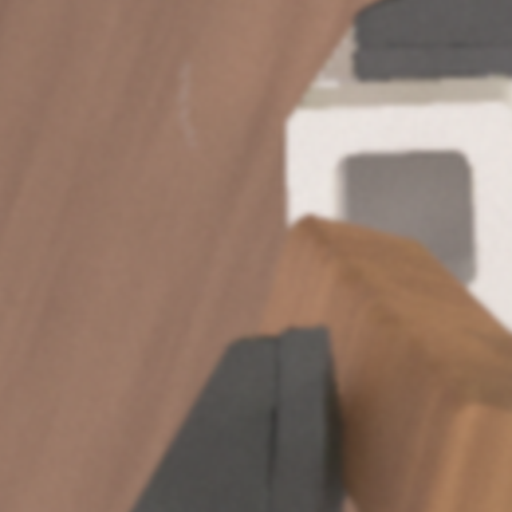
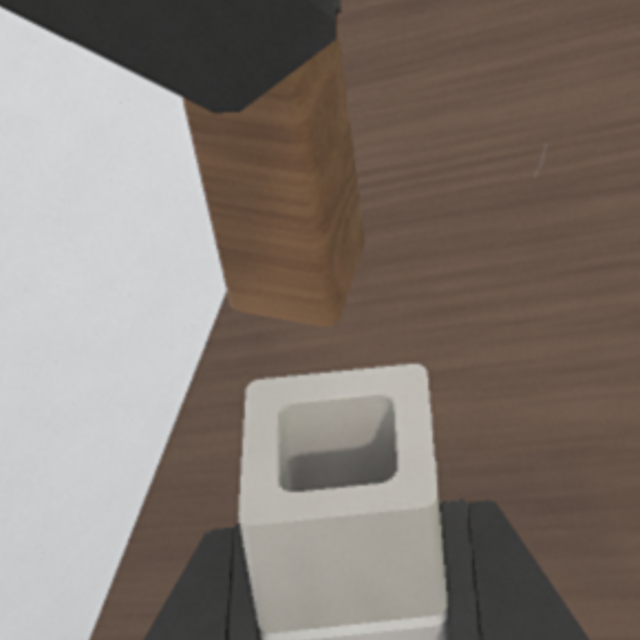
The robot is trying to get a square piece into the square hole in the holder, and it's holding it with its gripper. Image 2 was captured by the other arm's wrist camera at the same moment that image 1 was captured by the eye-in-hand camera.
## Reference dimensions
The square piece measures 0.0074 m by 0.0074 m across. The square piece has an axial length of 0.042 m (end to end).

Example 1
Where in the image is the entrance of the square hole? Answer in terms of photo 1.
(403, 223)

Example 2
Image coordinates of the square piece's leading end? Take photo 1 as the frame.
(343, 299)

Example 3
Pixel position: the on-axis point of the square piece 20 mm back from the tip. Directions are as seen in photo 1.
(415, 388)

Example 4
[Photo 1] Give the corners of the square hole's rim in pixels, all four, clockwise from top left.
(331, 154), (471, 148), (476, 292), (335, 297)

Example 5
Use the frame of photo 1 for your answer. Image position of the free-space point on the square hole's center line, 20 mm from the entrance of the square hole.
(378, 301)

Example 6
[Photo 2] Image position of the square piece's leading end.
(297, 270)

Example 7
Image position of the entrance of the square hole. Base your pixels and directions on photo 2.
(337, 440)

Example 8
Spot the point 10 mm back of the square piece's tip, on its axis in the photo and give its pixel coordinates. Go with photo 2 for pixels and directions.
(280, 172)

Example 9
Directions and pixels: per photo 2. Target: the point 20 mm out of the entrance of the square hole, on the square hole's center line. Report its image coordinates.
(306, 205)

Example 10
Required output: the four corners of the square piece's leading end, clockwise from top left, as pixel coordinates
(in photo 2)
(262, 215), (368, 234), (336, 329), (224, 308)

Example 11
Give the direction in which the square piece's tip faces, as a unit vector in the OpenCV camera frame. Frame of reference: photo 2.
[0.03, 0.74, 0.67]

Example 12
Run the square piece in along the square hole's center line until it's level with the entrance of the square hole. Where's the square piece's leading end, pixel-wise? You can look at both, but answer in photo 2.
(318, 416)

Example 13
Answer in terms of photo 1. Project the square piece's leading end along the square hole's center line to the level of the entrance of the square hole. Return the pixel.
(363, 248)

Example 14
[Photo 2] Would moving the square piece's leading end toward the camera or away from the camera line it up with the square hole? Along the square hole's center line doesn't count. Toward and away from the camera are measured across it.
toward

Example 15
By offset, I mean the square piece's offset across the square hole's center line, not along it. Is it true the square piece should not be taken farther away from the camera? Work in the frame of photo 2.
Yes

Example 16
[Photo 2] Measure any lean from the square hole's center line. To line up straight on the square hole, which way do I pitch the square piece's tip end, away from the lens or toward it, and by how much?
Toward the lens, 14°

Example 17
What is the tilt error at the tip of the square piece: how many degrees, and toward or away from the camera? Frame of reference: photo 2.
14° away from the camera

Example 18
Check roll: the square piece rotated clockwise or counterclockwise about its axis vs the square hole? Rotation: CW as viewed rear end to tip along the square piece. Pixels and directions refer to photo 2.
clockwise

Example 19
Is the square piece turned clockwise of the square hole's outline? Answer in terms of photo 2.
Yes.

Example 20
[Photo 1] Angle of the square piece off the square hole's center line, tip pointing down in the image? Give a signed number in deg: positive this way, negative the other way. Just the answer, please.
+1
